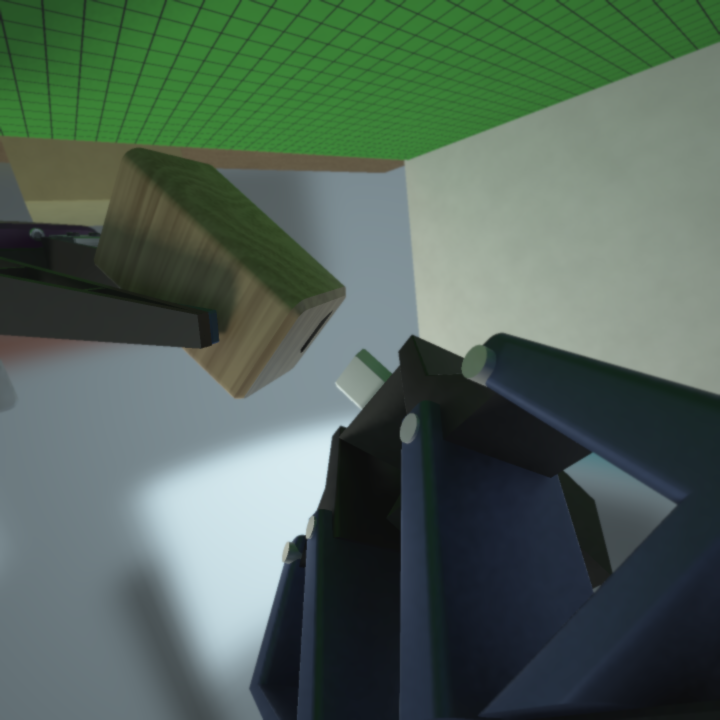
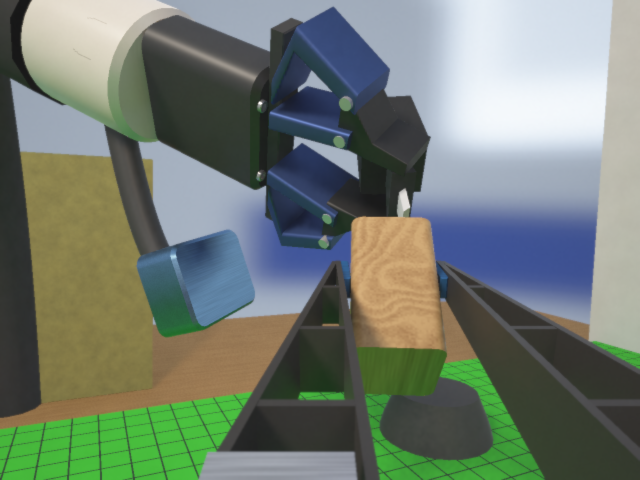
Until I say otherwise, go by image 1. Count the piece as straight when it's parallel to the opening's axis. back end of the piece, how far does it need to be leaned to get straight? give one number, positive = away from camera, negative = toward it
+6°
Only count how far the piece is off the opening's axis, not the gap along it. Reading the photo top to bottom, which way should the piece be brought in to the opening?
Toward the top
